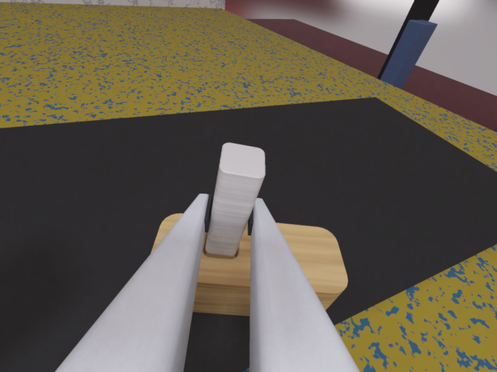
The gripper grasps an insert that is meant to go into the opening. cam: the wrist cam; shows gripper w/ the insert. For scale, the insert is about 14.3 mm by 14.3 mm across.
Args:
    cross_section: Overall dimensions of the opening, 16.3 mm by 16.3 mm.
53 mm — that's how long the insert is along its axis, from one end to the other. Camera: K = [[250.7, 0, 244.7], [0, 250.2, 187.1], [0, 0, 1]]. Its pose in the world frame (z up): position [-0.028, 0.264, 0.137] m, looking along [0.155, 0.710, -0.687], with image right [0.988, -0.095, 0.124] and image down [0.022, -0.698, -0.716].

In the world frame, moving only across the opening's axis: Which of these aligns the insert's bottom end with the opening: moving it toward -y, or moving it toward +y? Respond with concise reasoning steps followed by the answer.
Move to the right ≈ 0.1 mm, along [0.99, -0.12, 0.00]
Move away from the viewer ≈ 0.9 mm, along [0.12, 0.99, 0.00]
y: 0.1 × -0.12 + 0.9 × 0.99 = 0.9 mm
Answer: +y
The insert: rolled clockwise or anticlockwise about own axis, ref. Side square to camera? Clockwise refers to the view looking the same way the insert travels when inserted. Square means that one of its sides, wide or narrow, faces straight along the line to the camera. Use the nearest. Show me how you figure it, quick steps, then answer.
Across its leading end, its midline runs from [206, 239] to [236, 243]
Square to the camera, that would run from [207, 237] to [236, 244]
So it's rolled about 8° anticlockwise
Answer: anticlockwise
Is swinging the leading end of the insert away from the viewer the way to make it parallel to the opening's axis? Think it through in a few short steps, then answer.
Leading end at [221, 241]
50 mm back along its center line: [241, 166]
If it were straight, that would be at [230, 156]
The difference has a component of 7.6 px toward the viewer
At about 1.86 px/mm, that's 7.6 / 1.86 = 4.1 mm
Its rear end leans asin(4.1 / 50) = 5° that way, so its leading end points away from the viewer
Answer: no
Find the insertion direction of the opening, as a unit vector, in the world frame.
[0.00, 0.00, -1.00]
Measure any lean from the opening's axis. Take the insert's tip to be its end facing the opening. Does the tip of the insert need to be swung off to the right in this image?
Yes.
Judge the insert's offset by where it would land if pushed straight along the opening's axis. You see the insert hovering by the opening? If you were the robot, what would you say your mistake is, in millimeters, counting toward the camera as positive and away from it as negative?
+0.9 mm
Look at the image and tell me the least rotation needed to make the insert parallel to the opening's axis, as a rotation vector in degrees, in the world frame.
[-5, -4, 0]
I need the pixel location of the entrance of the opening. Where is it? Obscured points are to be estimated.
[221, 242]
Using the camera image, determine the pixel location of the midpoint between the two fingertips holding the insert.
[230, 201]
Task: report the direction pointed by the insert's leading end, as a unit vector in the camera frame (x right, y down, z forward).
[-0.20, 0.65, 0.74]
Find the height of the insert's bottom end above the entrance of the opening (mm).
2.2 mm
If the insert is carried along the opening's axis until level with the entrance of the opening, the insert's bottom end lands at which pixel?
[221, 243]
